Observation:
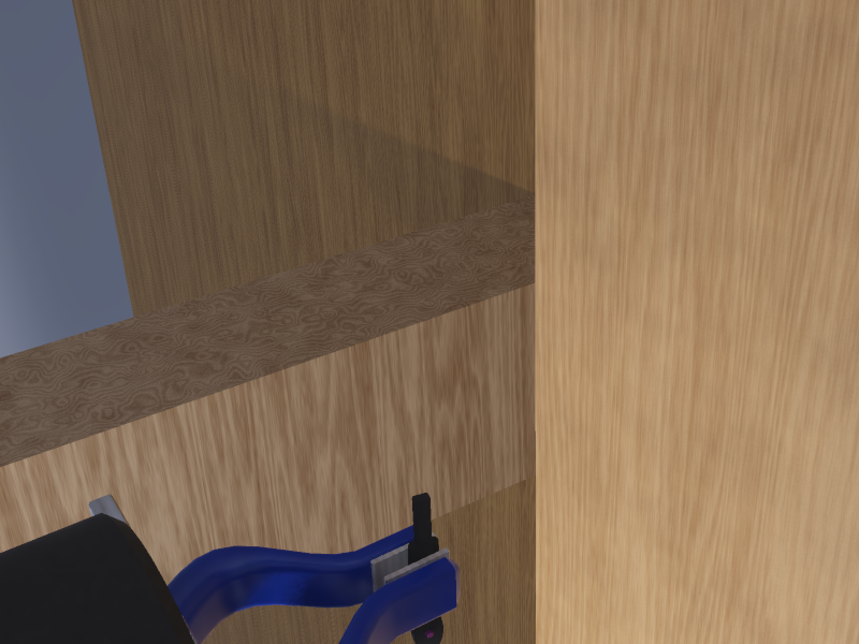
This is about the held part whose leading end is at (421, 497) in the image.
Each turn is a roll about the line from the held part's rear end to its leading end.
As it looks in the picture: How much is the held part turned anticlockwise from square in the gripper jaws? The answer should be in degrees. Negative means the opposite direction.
-12
